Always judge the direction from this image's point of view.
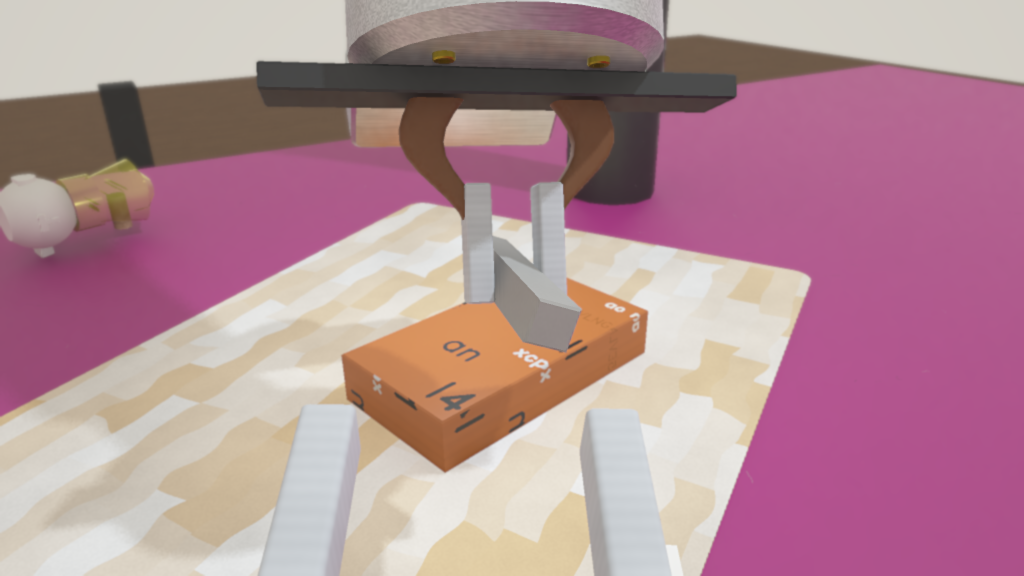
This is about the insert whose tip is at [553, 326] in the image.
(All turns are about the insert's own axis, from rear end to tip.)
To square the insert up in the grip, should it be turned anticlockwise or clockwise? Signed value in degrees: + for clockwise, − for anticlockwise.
-17

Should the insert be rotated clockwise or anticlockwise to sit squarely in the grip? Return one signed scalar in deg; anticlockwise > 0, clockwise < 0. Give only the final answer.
17
